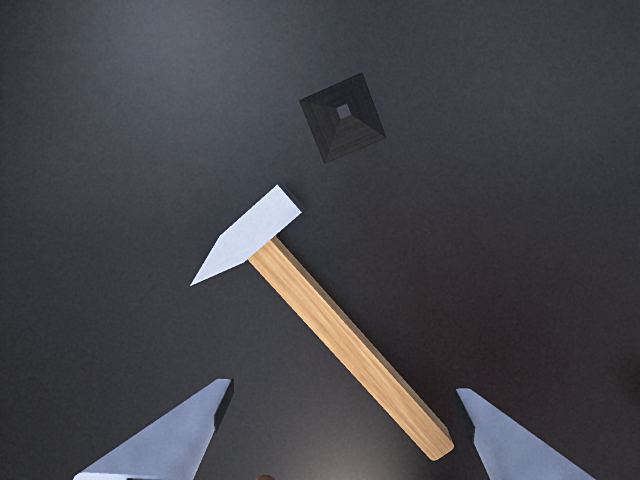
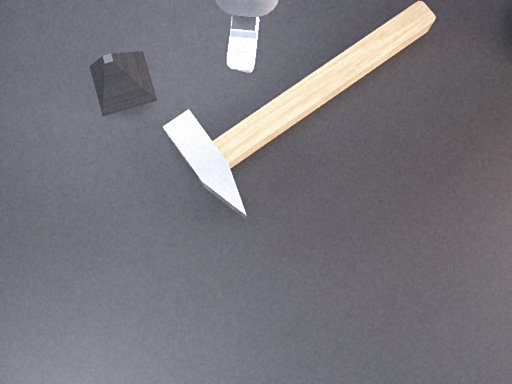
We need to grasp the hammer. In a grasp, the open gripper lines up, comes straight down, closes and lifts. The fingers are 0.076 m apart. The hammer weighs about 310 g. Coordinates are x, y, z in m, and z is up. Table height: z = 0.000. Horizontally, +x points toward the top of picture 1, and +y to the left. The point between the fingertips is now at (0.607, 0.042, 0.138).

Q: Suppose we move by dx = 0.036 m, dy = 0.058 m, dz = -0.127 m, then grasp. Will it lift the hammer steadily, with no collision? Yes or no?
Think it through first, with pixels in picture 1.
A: Open fingertips: (196, 224) and (310, 227)
Their height above the table: 0.010 m
Way in: clear.
The fingers overlap it by 0.012 m from their tips.
Width at the pads: 0.038 m
Once gripped, the pads press on it about 20° from head-on.
Weight: about 310 g
Center of mass: (266, 248), 0.015 m horizontally from the middle of where it's gripped
The pads can hold that.
Answer: Yes

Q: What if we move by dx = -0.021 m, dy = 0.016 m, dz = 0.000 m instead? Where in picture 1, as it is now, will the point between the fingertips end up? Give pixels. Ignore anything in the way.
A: (298, 441)

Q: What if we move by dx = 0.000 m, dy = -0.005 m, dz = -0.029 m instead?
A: (353, 350)
